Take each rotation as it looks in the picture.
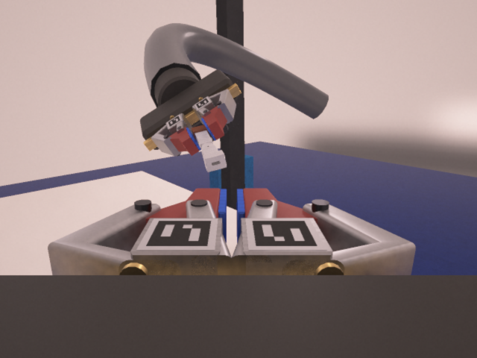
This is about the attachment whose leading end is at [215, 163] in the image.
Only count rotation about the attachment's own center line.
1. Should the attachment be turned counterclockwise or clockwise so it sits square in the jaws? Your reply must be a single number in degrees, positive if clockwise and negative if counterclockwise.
-19

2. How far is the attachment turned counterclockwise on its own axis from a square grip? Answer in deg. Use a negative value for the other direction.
-19

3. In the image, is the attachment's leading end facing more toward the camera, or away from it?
toward
